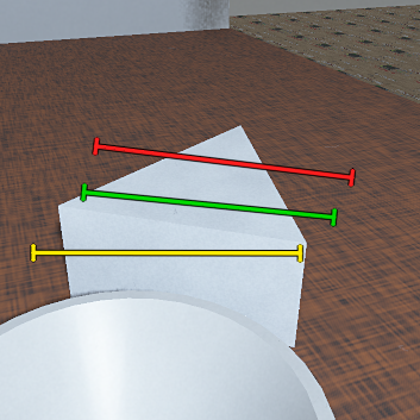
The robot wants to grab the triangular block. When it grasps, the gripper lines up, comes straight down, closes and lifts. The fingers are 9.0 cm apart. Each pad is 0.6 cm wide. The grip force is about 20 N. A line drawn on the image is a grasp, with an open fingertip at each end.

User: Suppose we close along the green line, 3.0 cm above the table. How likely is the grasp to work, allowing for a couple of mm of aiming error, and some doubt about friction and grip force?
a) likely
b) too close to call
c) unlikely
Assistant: a
